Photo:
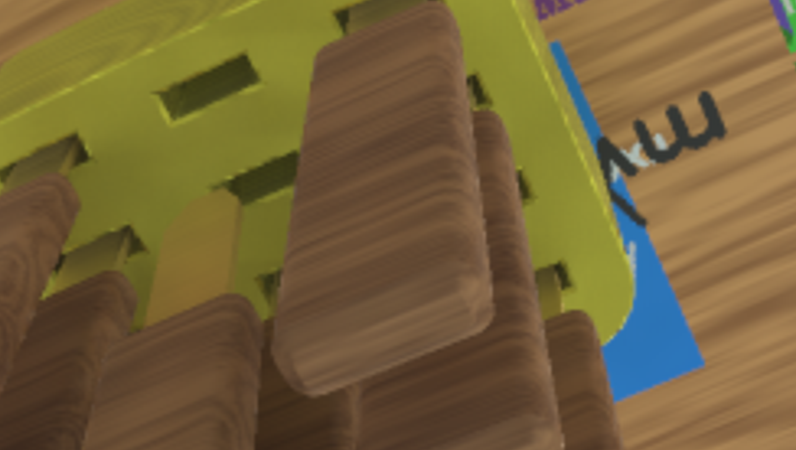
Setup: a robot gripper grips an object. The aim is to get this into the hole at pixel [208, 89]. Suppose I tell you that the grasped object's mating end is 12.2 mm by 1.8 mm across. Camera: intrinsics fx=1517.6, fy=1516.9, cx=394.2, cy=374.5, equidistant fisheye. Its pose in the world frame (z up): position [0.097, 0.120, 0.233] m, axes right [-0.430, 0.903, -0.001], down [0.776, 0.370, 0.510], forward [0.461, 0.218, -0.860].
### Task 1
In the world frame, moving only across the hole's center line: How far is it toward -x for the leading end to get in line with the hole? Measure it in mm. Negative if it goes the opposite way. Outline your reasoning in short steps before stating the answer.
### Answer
Move to the right ≈ -4.7 mm, along [-0.12, 0.99, 0.00]
Move away from the viewer ≈ -12.0 mm, along [0.99, 0.12, 0.00]
x: -4.7 × -0.12 + -12.0 × 0.99 = -11.3 mm
So: +11.3
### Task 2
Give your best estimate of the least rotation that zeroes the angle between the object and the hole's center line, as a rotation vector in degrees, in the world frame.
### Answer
[2, 0, 0]
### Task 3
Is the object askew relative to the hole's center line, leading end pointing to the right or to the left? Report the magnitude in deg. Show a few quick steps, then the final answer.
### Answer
Leading end at (207, 196)
50 mm back along its center line: (178, 369)
If it were straight, that would be at (163, 363)
The difference has a component of 16.5 px to the right
At about 8.17 px/mm, that's 16.5 / 8.17 = 2.0 mm
Its tail end leans asin(2.0 / 50) = 2° that way, so its leading end points to the left
So: left, 2°
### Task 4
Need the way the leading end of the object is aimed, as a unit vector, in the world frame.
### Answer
[0.00, -0.04, -1.00]
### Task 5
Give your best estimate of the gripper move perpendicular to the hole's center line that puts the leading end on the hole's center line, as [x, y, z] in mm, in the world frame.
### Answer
[-11.3, -6.1, 0.0]
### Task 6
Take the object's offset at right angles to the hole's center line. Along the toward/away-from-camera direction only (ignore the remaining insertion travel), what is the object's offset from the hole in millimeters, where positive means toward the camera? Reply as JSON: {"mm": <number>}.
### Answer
{"mm": -12.0}
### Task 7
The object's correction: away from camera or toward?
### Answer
Toward the camera.
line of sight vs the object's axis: 25°
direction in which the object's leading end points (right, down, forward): [-0.04, -0.52, 0.85]
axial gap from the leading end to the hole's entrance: 12.1 mm
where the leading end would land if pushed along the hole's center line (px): (216, 165)
